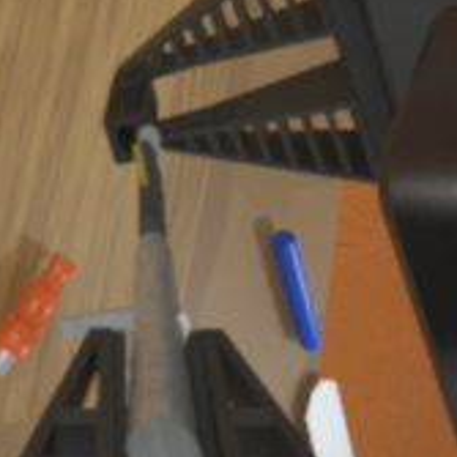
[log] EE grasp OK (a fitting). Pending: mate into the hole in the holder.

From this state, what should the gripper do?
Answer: Tilt the fitting's back end 3° left and 7° to the far side, pivoting on its leading end. Twist it 3° counterclockwise, as seen from its back end. Shift the fitting 4.3 mm left and 1.4 mm to the far side. Then push it straight in.
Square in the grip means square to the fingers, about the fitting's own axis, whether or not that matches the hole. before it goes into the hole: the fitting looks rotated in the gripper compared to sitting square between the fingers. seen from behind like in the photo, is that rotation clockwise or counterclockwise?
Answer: counterclockwise
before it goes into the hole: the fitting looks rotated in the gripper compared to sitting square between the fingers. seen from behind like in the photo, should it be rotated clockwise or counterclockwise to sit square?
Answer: clockwise
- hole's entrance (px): (128, 139)
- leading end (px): (149, 139)
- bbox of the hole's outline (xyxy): [116, 125, 140, 153]
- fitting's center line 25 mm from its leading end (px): (152, 201)
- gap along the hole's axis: 1.3 mm
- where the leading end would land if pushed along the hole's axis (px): (149, 136)
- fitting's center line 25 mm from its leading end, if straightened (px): (141, 216)
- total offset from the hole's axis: 4.5 mm
